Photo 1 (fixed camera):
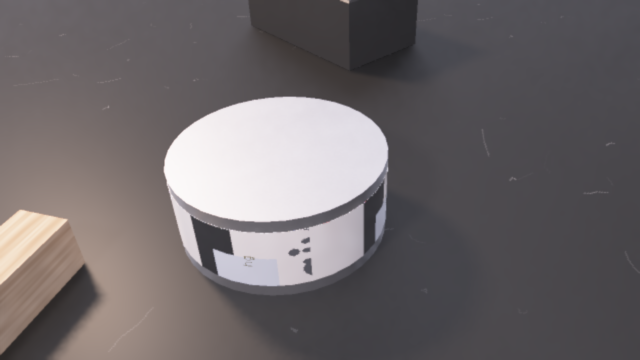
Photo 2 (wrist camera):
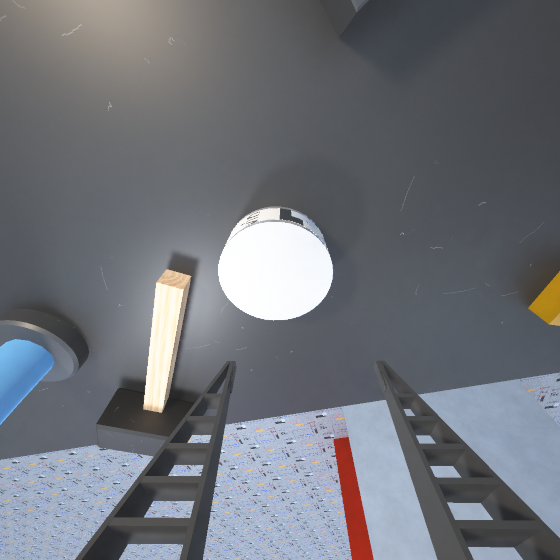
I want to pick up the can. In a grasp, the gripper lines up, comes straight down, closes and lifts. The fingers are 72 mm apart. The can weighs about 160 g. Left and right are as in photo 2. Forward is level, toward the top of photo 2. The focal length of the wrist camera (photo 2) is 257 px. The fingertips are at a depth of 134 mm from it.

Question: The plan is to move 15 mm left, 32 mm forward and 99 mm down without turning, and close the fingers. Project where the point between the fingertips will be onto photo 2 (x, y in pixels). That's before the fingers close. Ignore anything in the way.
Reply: [278, 233]

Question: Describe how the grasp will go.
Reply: A finger hits the can on the way in.

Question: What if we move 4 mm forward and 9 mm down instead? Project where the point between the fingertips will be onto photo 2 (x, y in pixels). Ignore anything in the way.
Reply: [304, 345]

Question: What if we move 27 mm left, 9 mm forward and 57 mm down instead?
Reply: [260, 288]

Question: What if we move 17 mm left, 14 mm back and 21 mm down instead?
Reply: [273, 351]

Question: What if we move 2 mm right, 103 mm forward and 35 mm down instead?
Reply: [316, 133]

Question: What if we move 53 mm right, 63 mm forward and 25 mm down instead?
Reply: [420, 232]

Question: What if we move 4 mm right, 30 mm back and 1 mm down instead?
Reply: [309, 397]

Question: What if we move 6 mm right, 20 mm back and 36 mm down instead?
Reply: [309, 340]

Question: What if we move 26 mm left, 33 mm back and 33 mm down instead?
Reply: [261, 357]
